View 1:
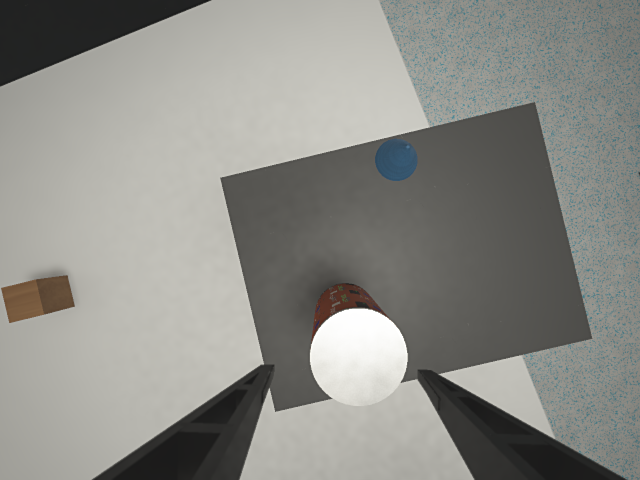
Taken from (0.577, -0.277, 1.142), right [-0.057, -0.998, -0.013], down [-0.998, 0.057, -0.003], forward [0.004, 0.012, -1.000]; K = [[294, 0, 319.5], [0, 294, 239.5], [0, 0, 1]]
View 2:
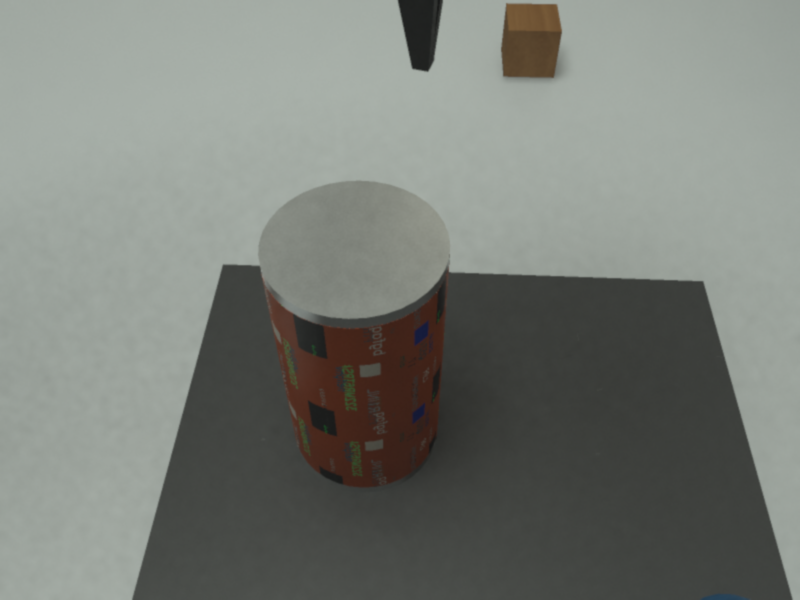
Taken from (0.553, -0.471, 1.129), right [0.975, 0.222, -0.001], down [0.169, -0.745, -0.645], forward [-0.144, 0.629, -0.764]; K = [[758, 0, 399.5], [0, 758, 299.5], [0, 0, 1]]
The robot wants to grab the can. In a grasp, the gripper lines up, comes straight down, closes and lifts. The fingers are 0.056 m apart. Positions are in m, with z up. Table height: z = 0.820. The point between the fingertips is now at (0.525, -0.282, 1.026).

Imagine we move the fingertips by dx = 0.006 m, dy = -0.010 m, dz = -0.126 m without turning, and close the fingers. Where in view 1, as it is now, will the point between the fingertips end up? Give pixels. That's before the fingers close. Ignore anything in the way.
(345, 295)

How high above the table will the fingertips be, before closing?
0.080 m

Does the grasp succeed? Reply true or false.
false

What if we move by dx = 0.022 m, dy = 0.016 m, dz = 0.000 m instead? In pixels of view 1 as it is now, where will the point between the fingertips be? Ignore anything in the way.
(301, 318)

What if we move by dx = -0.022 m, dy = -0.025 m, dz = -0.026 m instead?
(396, 392)
